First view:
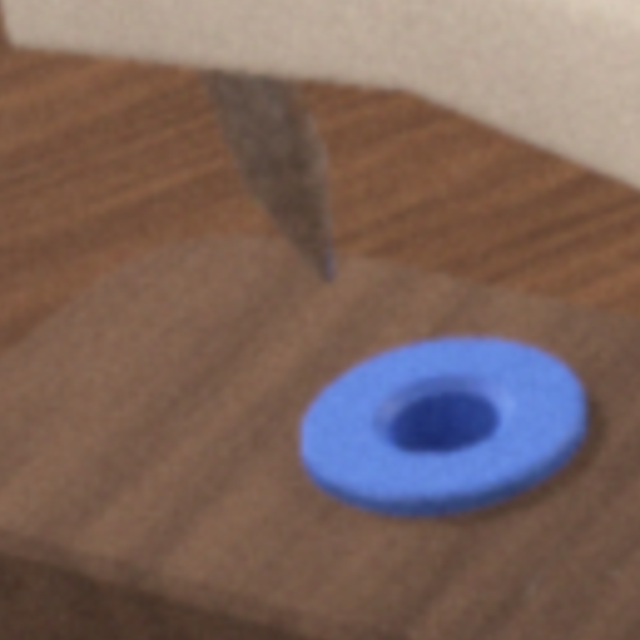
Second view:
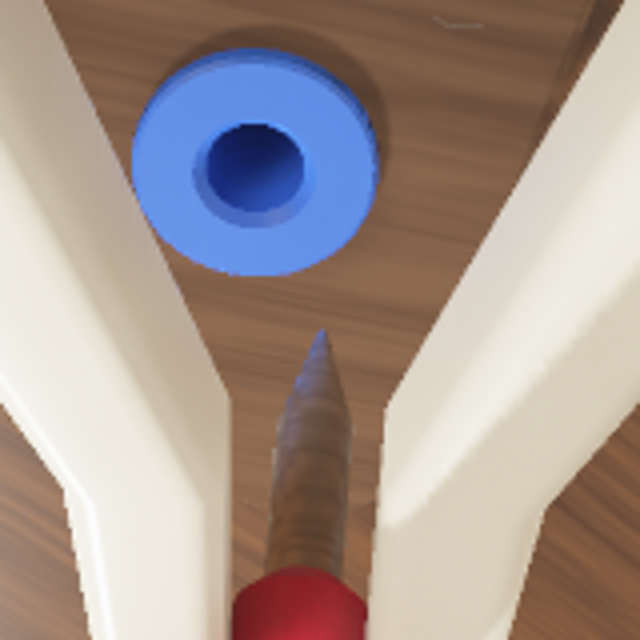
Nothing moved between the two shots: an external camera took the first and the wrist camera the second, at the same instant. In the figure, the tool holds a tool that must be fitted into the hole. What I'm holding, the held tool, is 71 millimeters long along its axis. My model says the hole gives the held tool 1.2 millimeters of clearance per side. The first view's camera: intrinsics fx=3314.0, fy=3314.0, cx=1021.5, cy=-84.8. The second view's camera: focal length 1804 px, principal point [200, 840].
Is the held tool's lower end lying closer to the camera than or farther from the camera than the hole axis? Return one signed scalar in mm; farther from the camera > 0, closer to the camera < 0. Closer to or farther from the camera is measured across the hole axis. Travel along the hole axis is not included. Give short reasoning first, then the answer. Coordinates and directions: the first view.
The first view: leading end at [329, 281], hole at [443, 413]
The second view: leading end at [322, 334], hole at [254, 175]
Let g be the gap along the axis, d the offset away from the first view's camera, and s the offset to the right in the first view
s ≈ -6.4 mm
In the first view it looks 10.1 mm out along the axis: 0.83 g + 0.55 d + 0.01 s = 10.1
In the second view it looks 6.6 mm across the axis (right is positive): -0.86 d - 0.51 s = 6.6
Solving: g = 14.8 mm, d = -3.9 mm
=> -3.9

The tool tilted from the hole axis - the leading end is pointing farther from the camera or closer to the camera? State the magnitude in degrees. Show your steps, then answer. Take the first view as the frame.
If it were straight, the tool would be seen about 59° from end-on
It's seen about 67° from end-on
Its tail end leans 67 - 59 = 8° farther from the camera, so its leading end points closer to the camera
=> closer, 8°

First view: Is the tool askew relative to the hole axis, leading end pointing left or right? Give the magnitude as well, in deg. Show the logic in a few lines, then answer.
Leading end at [329, 281]
10 mm back along its center line: [279, 155]
If it were straight, that would be at [310, 155]
The difference has a component of 30.9 px left
At about 15.24 px/mm, that's 30.9 / 15.24 = 2.0 mm
Its tail end leans asin(2.0 / 10) = 12° that way, so its leading end points right
=> right, 12°

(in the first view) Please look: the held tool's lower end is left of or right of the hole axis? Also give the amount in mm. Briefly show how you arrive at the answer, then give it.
Leading end at [329, 281], hole at [443, 413]
Gap along the axis ≈ 14.7 mm
Pushed straight in, it lands at [356, 459]
Its miss has a component of 92.4 px left
Scale that way ≈ 14.36 px/mm
Offset = 92.4 / 14.36 = 6.4 mm
=> left, 6.4 mm
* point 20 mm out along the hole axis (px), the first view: [410, 173]
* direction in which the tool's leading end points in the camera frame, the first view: [0.26, 0.89, 0.36]
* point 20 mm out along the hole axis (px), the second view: [238, 332]
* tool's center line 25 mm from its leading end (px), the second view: [300, 611]
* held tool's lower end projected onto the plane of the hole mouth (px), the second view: [329, 221]
